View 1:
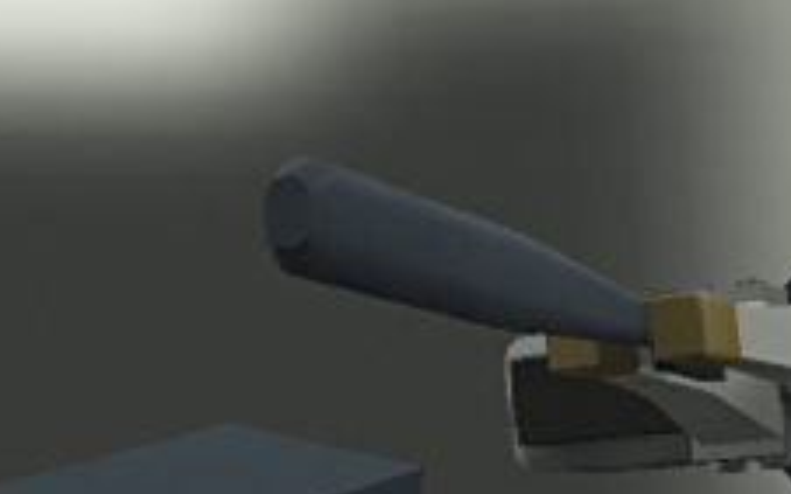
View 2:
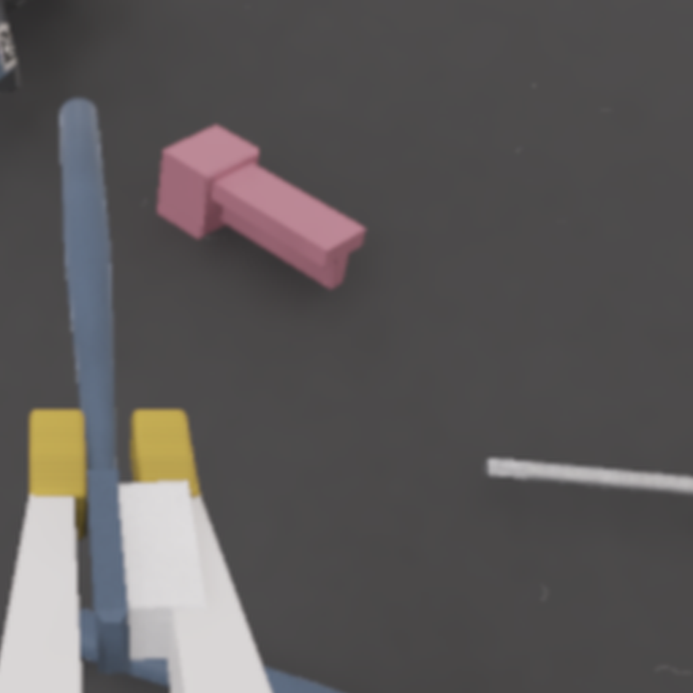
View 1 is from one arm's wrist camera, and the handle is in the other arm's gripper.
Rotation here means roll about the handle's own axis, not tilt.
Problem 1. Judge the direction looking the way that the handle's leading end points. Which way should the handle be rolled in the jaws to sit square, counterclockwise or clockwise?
Clockwise
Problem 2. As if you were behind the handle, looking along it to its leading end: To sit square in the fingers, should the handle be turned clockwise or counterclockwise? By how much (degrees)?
Clockwise, 4°
